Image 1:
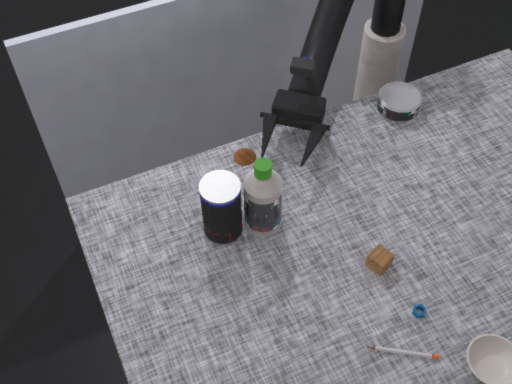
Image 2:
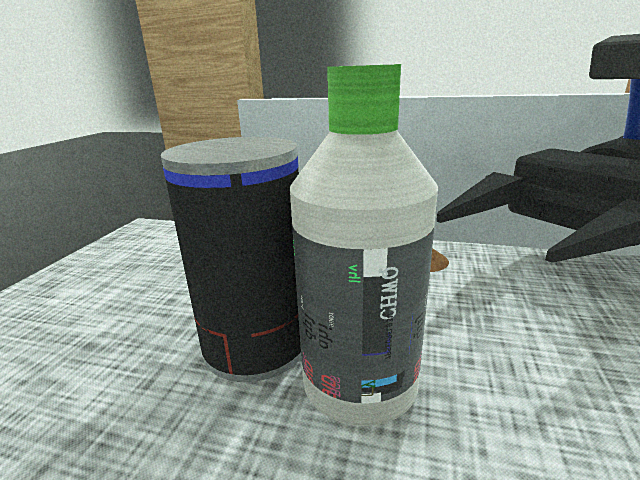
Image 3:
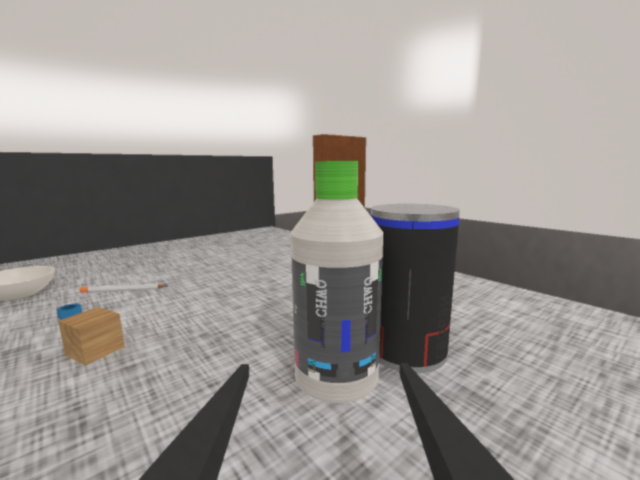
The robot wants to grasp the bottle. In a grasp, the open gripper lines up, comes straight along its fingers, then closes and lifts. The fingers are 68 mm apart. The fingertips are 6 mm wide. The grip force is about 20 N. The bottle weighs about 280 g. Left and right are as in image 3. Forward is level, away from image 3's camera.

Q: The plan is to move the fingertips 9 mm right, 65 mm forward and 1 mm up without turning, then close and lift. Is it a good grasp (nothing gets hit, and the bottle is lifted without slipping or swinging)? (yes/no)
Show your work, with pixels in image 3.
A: Open fingertips: [284, 306] and [389, 305]
Their height above the table: 66 mm
Way in: clear.
The fingers overlap it by 9 mm from their tips.
They meet a corner or a slope.
That's too steep for friction to hold.
Answer: no
